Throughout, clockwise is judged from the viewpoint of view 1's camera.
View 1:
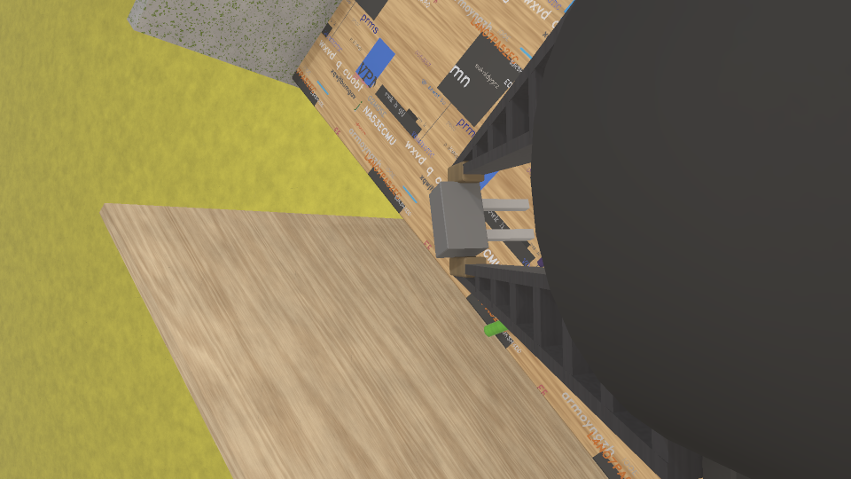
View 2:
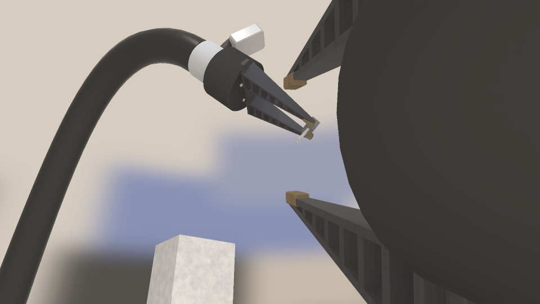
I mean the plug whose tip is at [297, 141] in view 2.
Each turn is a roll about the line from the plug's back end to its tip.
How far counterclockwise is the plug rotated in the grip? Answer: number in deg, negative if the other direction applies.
15

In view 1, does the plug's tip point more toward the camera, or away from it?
away

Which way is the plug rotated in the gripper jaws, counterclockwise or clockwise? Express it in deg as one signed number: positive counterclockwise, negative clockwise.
15
